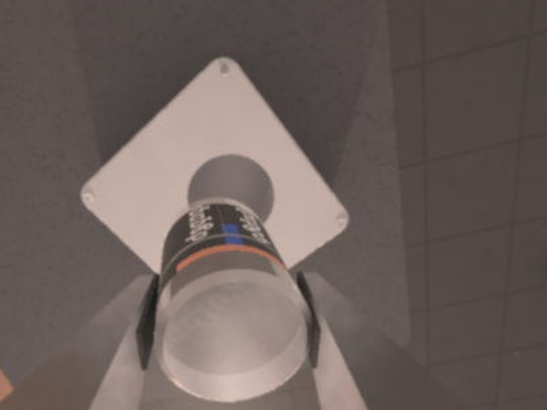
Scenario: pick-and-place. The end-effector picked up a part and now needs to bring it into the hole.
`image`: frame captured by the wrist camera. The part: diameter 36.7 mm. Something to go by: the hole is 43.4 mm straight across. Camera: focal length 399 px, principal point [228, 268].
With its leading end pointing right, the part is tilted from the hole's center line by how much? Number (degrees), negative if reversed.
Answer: -6
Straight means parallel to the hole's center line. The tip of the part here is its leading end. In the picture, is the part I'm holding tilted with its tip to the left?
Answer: Yes
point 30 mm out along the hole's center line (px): [231, 220]
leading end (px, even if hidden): [215, 246]
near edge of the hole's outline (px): [232, 154]
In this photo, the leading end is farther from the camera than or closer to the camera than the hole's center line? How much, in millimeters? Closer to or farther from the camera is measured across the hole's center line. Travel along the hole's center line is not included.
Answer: 2.2 mm closer
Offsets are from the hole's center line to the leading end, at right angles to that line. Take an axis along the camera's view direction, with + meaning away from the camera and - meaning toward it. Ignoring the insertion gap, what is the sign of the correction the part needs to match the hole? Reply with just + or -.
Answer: +
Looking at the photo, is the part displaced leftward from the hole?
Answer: Yes
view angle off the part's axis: 23°
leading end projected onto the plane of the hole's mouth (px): [219, 194]
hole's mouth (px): [230, 198]
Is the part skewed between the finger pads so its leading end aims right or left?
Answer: left
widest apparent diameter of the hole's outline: 87 px
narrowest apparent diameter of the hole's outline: 84 px
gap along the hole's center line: 62.1 mm
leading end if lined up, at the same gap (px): [231, 252]
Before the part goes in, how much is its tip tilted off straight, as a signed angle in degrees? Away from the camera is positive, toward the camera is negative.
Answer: +2°
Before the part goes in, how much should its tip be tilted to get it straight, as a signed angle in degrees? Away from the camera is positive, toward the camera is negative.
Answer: -2°
